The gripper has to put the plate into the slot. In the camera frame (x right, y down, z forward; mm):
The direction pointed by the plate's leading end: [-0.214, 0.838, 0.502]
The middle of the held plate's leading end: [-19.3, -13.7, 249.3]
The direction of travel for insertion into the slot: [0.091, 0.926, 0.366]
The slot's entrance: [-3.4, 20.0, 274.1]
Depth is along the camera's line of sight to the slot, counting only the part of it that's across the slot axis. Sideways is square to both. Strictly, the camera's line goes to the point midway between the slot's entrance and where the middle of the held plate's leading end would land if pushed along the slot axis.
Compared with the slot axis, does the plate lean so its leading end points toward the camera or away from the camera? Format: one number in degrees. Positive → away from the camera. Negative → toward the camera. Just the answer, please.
11

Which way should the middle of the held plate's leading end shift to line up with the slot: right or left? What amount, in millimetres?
right, 13.0 mm

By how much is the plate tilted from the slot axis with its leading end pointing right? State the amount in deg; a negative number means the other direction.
-17

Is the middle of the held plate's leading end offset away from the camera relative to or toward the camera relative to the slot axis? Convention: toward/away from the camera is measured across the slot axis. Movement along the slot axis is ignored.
toward
